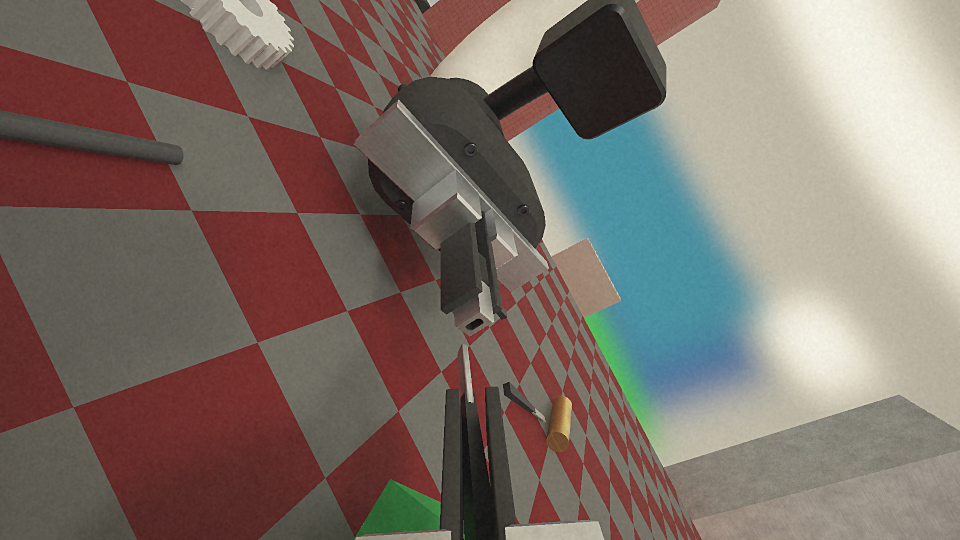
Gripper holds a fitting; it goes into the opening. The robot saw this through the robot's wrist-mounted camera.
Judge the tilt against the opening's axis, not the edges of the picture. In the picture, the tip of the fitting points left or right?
left
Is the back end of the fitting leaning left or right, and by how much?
Right, 2°
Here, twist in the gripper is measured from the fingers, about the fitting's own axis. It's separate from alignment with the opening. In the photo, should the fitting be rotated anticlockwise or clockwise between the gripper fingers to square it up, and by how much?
It should be rotated 20° anticlockwise between the fingers.
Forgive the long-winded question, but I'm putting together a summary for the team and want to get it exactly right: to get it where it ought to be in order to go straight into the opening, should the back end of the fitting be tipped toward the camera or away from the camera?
Toward
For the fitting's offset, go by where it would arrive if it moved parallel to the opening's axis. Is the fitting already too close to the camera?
Yes
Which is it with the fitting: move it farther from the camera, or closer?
Move it farther from the camera, 2.1 mm.
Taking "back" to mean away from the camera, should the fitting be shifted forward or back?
back
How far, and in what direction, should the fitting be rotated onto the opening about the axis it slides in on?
33 degrees clockwise
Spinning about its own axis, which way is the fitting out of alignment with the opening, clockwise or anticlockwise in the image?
It's out anticlockwise.
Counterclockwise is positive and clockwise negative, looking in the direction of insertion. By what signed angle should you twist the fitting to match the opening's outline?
-33°
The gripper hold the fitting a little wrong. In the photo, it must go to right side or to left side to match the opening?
Right side
